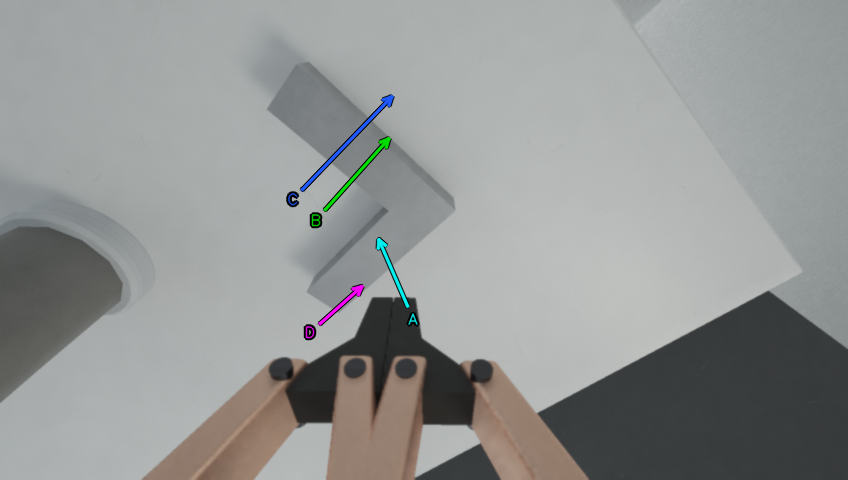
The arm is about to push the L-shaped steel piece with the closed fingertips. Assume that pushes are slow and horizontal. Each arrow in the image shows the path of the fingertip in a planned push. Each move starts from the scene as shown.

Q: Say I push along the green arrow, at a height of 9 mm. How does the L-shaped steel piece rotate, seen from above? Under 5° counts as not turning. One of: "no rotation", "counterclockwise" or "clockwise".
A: clockwise

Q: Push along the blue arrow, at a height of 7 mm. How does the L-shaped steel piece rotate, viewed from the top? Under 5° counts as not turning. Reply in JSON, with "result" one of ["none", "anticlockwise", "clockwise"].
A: {"result": "clockwise"}
